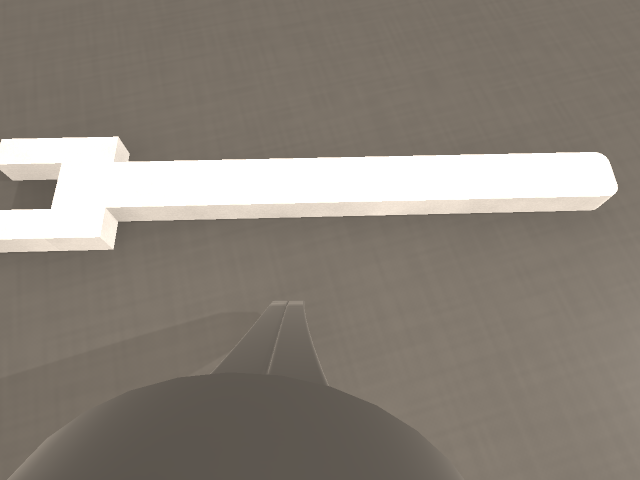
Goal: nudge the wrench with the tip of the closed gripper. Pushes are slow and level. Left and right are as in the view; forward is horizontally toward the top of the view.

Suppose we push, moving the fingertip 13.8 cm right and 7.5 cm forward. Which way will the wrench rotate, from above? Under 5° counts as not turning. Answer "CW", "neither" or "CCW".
CCW

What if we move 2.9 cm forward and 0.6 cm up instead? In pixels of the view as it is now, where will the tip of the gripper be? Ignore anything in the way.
(289, 237)
